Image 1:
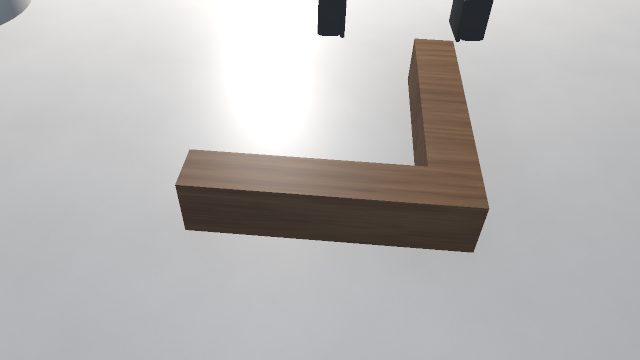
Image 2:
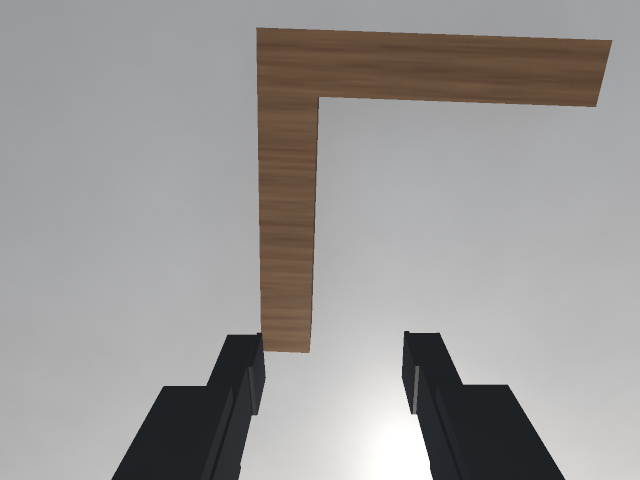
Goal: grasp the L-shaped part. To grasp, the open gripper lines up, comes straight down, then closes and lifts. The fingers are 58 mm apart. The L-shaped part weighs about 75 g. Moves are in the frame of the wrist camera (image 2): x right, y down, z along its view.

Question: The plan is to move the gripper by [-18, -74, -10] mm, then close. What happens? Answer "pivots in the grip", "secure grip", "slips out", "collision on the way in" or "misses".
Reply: secure grip
